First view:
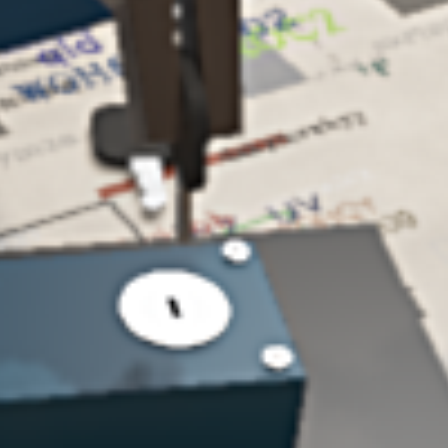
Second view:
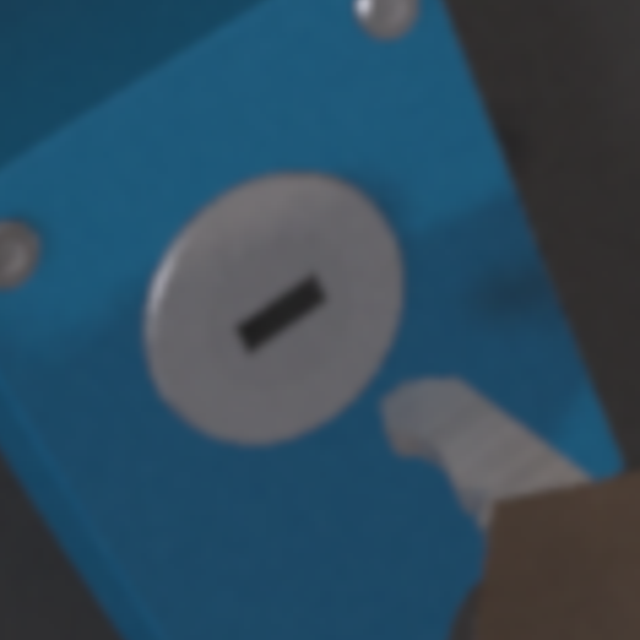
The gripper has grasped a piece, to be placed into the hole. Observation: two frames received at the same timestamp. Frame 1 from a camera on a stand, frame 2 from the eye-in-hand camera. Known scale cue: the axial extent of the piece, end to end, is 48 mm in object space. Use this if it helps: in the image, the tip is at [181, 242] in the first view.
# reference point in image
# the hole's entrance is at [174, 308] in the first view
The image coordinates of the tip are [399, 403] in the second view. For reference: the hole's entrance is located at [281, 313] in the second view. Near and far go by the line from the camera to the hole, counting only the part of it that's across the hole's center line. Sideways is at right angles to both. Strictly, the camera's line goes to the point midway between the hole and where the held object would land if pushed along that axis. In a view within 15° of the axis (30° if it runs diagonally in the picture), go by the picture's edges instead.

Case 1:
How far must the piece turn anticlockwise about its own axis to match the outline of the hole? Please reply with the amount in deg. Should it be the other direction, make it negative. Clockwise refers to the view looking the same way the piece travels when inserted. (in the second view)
0

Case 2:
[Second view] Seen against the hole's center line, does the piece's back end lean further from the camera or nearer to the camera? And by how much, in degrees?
3 degrees further

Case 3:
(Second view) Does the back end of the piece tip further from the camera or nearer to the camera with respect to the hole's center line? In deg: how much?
3 degrees further

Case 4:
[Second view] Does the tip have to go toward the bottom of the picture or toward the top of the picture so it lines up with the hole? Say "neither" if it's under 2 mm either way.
neither

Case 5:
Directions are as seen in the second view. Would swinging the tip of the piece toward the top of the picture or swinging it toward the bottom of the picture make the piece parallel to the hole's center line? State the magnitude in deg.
1 degree down

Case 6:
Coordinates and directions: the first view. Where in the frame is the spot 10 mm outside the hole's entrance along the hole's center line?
[177, 275]

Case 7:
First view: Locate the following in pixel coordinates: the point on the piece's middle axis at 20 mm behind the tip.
[184, 173]

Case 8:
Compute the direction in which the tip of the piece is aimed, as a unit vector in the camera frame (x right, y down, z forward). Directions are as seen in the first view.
[0.10, 0.79, 0.60]

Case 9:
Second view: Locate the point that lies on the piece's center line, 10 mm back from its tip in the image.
[472, 461]

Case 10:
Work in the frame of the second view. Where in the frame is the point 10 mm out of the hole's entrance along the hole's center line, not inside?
[339, 357]

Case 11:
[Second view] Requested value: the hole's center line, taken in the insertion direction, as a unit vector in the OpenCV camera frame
[-0.60, -0.36, 0.71]

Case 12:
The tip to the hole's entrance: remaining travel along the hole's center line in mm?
19.6 mm

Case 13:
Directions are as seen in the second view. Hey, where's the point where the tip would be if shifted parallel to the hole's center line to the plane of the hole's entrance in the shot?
[281, 312]

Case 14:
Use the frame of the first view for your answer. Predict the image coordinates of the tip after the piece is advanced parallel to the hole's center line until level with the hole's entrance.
[174, 307]

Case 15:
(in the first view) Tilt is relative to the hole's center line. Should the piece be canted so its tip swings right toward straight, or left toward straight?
Left
